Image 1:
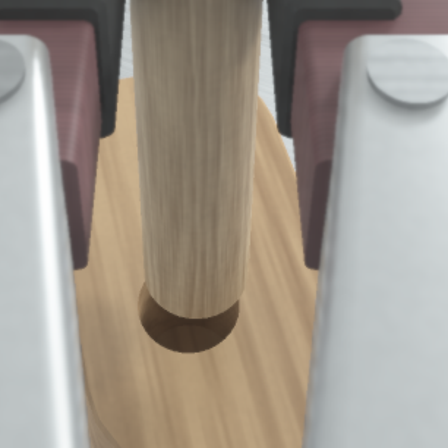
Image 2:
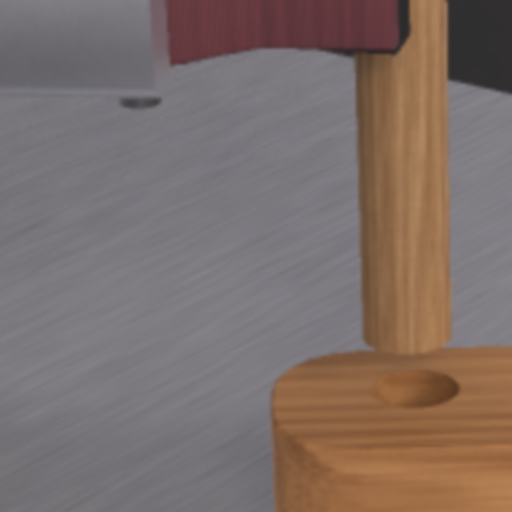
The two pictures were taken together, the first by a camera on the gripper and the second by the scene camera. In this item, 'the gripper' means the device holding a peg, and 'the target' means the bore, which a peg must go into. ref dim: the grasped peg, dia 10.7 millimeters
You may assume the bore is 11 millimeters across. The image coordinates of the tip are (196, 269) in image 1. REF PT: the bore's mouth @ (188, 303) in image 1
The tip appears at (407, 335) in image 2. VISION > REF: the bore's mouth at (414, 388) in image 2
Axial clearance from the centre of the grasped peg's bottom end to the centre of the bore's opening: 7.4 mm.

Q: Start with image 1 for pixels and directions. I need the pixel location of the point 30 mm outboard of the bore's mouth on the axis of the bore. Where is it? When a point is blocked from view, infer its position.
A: (187, 118)
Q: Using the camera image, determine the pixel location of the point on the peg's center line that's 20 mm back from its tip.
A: (196, 142)
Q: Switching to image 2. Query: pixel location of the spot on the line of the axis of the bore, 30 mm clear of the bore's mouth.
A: (410, 158)
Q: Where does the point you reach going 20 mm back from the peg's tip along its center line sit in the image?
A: (403, 181)
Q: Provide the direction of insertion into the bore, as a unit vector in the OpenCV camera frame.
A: [-0.01, 0.91, 0.42]
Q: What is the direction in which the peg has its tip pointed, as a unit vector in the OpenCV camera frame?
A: [-0.01, 0.91, 0.42]
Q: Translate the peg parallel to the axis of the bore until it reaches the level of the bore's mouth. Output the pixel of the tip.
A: (408, 391)
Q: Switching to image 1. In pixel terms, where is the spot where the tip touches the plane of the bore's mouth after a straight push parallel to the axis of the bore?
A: (196, 309)
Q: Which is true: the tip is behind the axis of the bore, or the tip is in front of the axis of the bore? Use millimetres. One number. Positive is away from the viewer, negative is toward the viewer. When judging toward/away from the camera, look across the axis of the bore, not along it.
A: -0.6
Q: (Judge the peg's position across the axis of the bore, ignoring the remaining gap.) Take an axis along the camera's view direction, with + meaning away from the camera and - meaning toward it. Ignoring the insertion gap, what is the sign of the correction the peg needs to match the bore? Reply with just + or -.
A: +
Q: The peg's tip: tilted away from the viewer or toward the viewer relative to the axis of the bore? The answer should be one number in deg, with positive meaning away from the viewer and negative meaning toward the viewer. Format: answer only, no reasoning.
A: 0
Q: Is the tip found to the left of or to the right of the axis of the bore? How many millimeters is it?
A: 0.8 mm right
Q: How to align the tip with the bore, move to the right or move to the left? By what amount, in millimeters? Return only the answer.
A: 0.8 mm left
